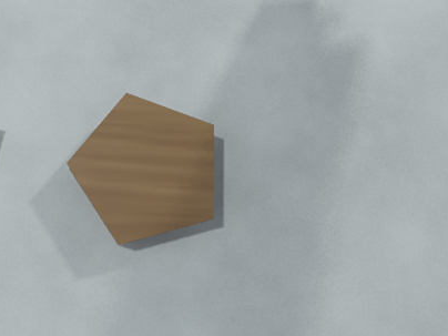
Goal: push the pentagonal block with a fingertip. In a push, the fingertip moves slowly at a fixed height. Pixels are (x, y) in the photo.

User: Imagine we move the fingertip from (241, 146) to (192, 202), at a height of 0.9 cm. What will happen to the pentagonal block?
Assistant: It slides, and turns clockwise by about 25° (seen from above).
